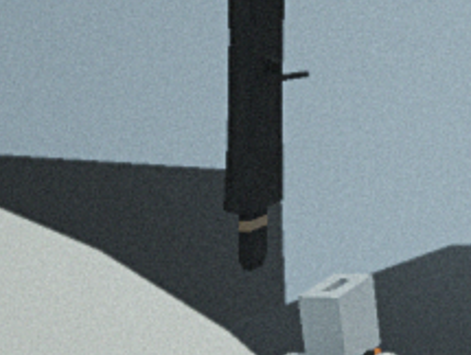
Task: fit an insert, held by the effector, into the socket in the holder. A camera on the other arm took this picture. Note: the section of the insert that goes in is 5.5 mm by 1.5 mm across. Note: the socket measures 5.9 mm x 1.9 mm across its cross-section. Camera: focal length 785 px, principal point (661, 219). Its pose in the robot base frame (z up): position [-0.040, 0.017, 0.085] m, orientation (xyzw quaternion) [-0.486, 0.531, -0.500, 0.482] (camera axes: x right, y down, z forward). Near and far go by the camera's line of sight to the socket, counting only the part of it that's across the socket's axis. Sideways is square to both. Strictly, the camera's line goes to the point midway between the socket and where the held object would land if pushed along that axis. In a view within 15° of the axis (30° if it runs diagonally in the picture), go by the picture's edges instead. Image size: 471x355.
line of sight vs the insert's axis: 68°
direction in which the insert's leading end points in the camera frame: [-0.16, 0.95, 0.28]
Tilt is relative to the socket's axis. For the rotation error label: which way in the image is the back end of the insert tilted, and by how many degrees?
Right, 8°
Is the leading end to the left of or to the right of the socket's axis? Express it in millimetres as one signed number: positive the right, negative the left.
-11
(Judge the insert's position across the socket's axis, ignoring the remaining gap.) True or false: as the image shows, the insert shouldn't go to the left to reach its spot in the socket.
True
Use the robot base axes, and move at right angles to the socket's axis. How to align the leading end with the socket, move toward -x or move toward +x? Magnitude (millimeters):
-x, 7 mm
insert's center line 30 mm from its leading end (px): (256, 72)
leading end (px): (254, 267)
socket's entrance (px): (336, 284)
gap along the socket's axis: 1 mm
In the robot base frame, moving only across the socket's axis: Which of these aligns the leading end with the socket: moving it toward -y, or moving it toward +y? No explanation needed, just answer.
-y
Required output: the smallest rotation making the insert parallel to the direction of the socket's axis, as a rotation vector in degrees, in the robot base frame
[-9, 2, -2]
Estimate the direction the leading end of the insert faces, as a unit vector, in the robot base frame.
[0.26, 0.16, -0.95]
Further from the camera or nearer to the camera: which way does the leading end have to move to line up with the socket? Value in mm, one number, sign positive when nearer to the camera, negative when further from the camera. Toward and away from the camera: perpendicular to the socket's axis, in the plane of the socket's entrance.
12
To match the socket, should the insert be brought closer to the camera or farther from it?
Closer
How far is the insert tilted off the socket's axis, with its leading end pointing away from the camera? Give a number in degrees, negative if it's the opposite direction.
6
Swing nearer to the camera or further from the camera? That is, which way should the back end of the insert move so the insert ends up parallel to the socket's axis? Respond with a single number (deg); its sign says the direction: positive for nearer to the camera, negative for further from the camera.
-6
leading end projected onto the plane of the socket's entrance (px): (254, 272)
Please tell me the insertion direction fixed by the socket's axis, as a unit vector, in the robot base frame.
[0.22, 0.00, -0.98]
